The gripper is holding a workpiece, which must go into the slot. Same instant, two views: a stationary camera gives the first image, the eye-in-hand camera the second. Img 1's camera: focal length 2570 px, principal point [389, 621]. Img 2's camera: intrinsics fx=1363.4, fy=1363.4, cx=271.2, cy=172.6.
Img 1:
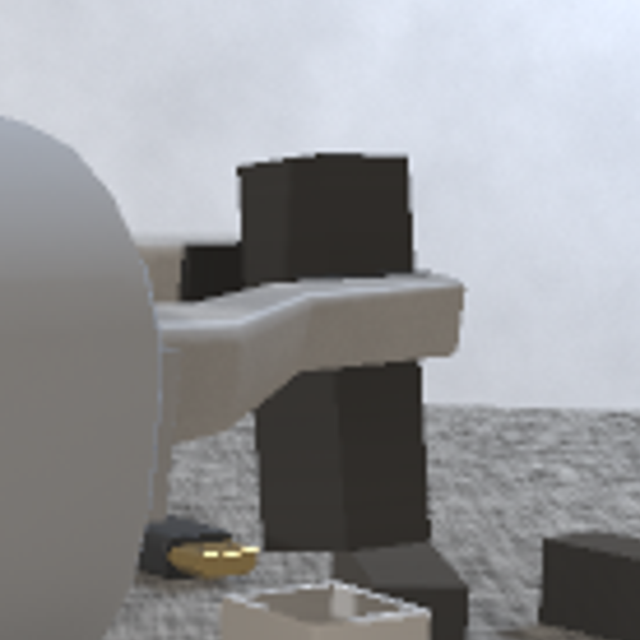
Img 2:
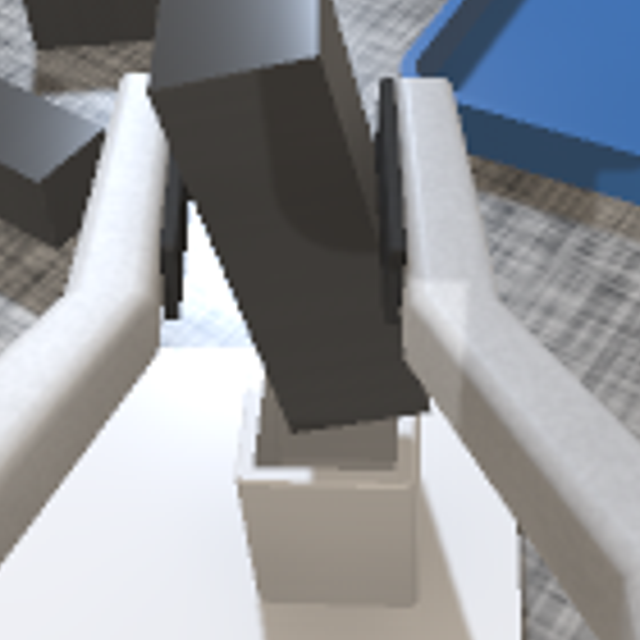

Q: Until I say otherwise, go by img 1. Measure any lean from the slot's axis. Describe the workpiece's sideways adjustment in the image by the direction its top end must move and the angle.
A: Right, 7°
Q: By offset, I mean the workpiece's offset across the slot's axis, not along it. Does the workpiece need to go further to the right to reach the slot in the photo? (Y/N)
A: N
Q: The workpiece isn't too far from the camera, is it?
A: No, it isn't.
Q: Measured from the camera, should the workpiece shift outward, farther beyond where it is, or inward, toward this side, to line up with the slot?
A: Outward
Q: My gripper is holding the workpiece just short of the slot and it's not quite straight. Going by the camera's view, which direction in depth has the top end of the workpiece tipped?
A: Away from the camera
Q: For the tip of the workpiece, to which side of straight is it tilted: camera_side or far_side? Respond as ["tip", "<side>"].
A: ["tip", "camera_side"]
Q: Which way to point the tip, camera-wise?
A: Away from the camera.
